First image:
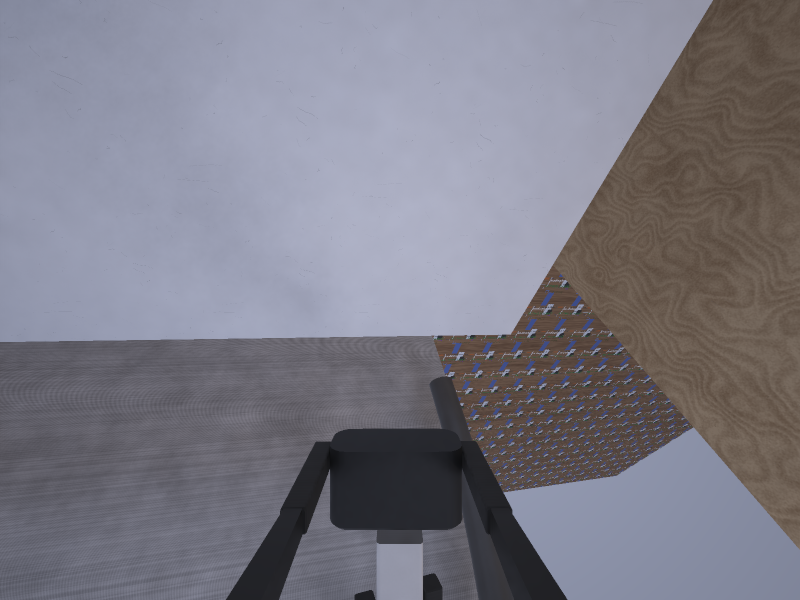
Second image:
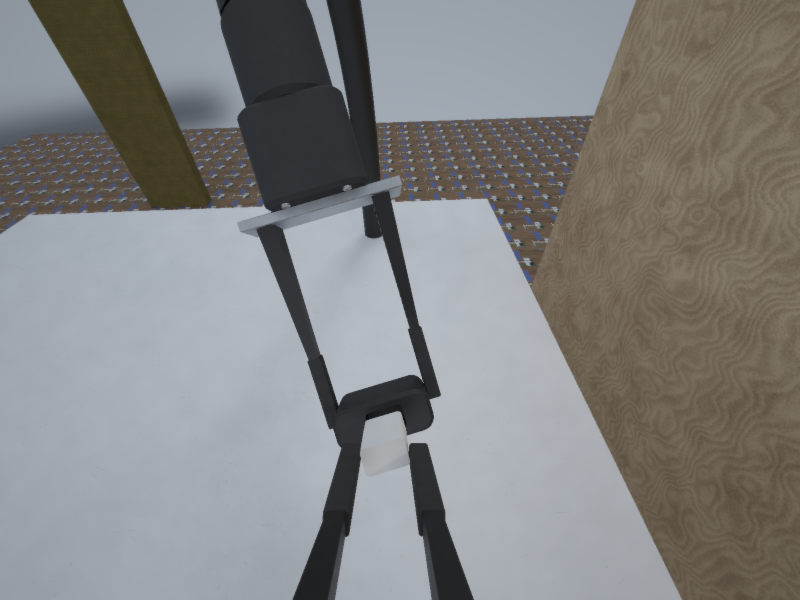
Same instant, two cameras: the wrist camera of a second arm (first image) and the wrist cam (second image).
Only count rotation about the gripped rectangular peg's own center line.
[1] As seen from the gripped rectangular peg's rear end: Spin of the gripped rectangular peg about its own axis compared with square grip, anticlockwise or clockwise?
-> anticlockwise
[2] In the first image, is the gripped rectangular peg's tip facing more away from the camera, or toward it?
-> toward
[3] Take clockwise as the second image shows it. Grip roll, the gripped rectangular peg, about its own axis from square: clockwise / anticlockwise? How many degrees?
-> anticlockwise, 17 degrees
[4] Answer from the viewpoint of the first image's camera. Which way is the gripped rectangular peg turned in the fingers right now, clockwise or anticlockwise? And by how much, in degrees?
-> clockwise, 17 degrees
